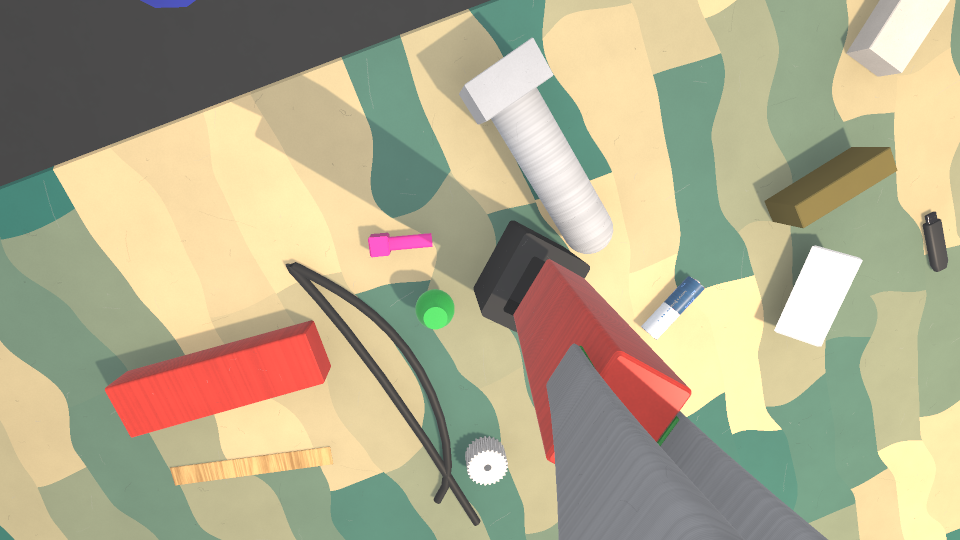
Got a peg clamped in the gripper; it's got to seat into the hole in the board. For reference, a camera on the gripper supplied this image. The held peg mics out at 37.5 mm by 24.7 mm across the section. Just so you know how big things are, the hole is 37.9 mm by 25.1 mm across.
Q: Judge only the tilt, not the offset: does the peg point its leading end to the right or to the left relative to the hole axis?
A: right

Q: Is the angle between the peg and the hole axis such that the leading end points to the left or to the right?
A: right

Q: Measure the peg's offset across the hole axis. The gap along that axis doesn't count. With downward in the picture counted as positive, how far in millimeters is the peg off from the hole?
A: -4 mm

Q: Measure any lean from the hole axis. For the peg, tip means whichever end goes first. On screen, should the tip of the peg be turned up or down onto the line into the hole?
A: up

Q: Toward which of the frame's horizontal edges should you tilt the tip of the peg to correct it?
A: Toward the top edge

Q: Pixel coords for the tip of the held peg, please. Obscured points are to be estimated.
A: (549, 297)

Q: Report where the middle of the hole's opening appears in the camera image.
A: (535, 292)

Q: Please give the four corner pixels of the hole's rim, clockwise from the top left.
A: (533, 255), (569, 274), (537, 327), (502, 310)

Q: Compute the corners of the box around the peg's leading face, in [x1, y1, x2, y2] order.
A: [514, 260, 583, 334]

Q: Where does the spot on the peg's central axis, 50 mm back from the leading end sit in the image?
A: (565, 329)

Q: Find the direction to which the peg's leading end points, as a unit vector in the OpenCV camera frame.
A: [0.00, -0.22, 0.98]

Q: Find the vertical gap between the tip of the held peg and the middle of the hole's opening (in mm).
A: 23 mm

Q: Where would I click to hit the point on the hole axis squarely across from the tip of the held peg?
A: (545, 305)

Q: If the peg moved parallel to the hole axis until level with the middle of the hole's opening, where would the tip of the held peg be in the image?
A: (538, 285)

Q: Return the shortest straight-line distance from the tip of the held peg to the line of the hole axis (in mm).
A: 5 mm
